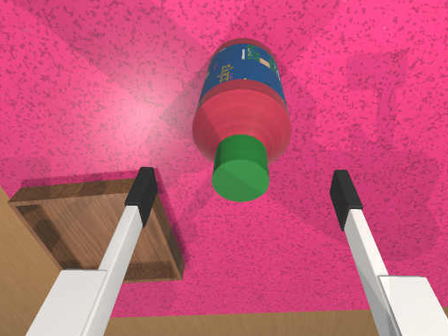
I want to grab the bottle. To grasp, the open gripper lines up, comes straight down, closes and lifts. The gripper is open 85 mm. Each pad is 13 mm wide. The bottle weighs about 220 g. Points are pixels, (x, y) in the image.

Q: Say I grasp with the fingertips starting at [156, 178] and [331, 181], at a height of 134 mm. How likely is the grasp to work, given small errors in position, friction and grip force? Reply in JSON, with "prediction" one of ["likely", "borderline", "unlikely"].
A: {"prediction": "borderline"}
